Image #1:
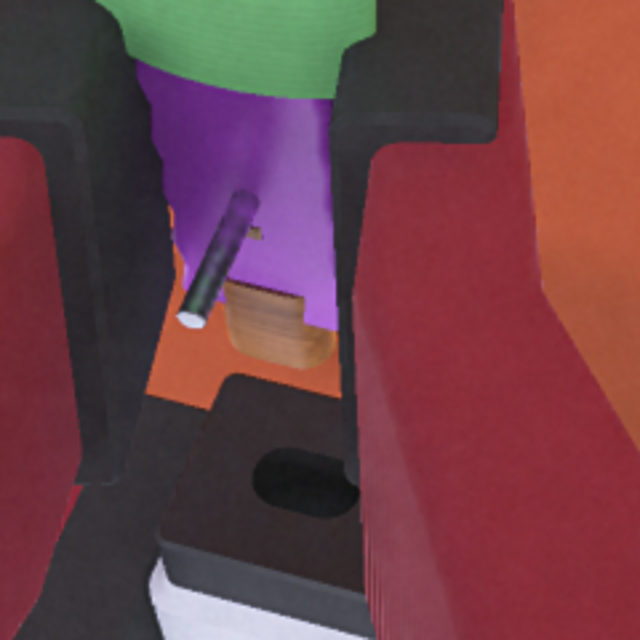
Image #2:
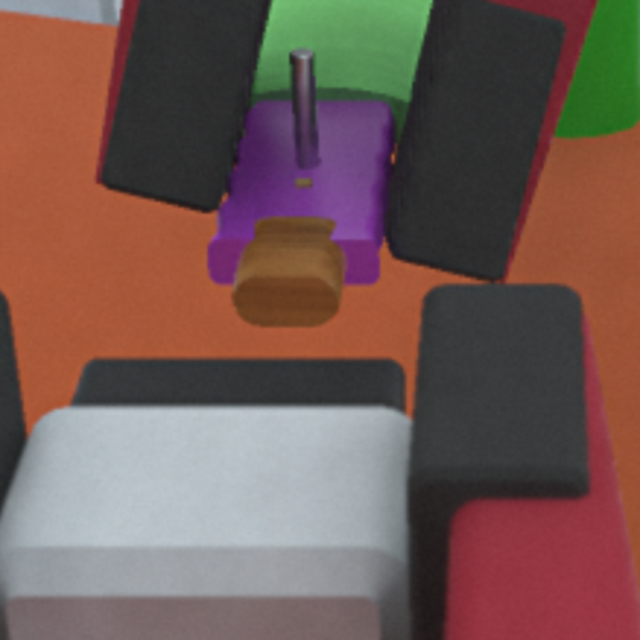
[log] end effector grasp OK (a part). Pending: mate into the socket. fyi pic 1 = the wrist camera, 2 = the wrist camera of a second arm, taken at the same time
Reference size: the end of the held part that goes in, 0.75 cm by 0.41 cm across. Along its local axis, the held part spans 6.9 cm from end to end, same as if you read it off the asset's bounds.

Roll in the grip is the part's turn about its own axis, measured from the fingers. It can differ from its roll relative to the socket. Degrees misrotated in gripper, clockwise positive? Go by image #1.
+15°
